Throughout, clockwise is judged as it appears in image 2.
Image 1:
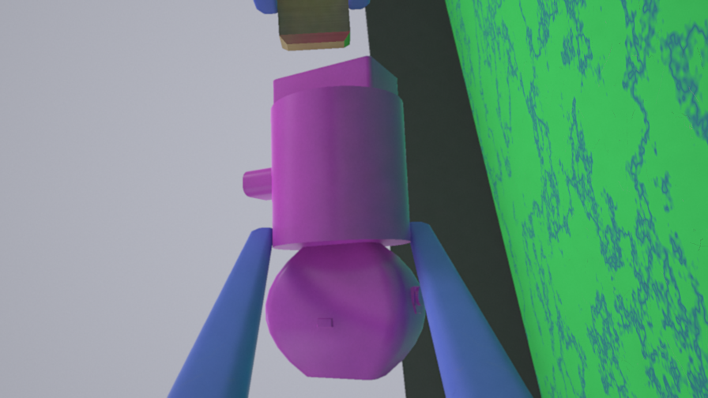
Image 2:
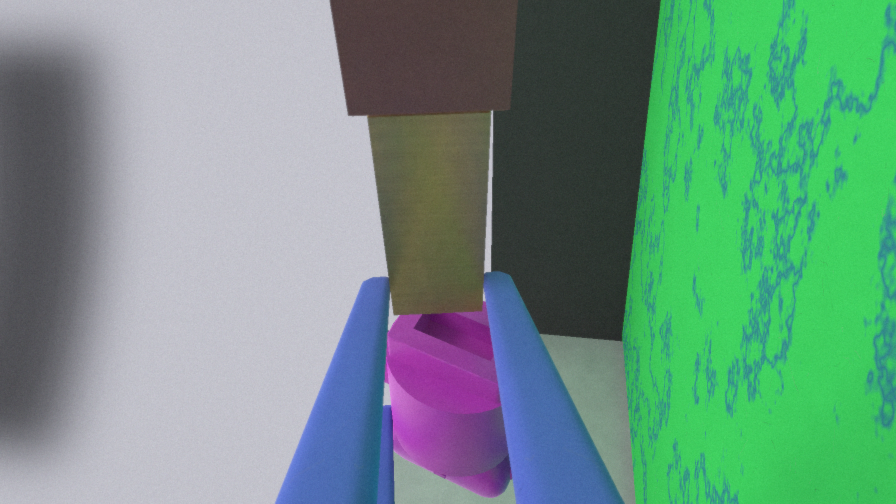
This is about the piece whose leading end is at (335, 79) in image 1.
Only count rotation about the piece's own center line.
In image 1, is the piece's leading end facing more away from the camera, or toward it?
Away
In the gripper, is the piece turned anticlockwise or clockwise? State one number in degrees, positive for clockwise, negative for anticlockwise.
+28.6
